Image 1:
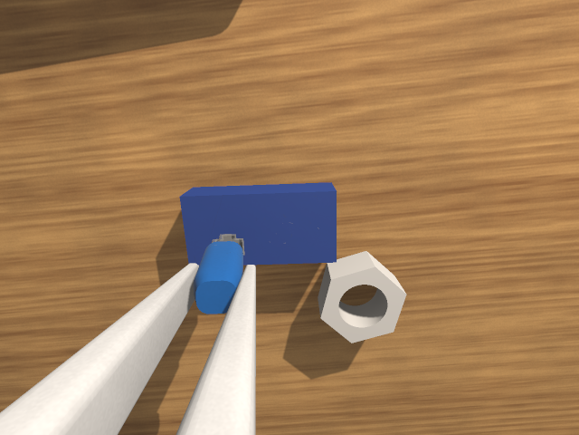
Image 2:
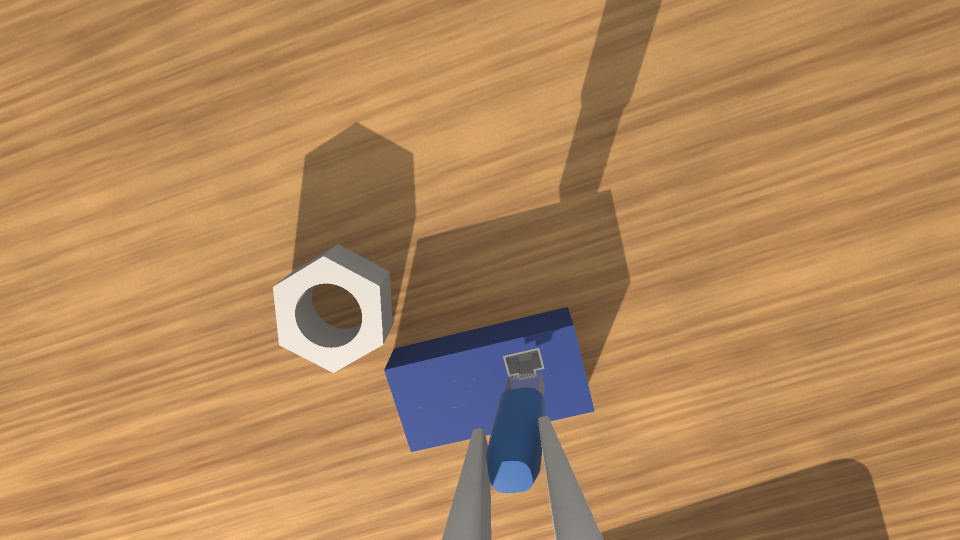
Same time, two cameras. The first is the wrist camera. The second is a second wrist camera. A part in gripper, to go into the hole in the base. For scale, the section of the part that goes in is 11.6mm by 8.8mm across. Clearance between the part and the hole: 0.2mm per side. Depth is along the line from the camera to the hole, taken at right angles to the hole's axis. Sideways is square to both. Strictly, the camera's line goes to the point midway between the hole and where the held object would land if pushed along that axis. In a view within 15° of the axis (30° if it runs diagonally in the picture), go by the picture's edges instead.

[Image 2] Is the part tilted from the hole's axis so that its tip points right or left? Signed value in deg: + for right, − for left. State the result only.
7

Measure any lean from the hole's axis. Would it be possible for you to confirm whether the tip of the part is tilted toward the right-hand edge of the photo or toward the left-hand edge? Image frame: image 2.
It is tilted toward the right-hand edge.

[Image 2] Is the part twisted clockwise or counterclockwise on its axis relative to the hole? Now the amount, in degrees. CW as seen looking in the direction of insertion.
clockwise, 3°

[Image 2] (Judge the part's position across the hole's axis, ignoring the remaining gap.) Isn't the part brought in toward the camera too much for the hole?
No

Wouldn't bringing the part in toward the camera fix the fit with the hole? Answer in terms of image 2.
Yes

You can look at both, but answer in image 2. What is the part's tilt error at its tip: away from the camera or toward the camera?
The tip is off by 5° toward the camera.

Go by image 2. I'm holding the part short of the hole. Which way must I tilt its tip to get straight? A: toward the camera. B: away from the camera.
B
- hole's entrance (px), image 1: (229, 247)
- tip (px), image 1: (226, 245)
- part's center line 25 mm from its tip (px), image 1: (222, 265)
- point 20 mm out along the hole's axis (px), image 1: (221, 265)
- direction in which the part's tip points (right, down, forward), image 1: [-0.13, -0.22, 0.97]
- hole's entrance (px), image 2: (523, 362)
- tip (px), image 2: (526, 381)
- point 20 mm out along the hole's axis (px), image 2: (525, 386)
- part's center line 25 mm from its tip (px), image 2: (519, 422)
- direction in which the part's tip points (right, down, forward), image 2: [0.16, -0.35, 0.92]
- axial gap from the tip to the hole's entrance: 7.9 mm
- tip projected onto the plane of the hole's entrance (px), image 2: (525, 372)
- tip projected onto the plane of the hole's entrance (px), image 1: (229, 239)

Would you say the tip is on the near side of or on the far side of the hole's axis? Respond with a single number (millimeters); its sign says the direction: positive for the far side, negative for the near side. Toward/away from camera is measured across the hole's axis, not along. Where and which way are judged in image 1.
-3.4

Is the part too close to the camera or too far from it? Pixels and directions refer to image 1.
Too close

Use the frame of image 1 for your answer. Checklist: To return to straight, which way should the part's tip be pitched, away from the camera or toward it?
The tip should be pitched 7° toward the camera.

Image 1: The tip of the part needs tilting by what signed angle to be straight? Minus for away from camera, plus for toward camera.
+7°
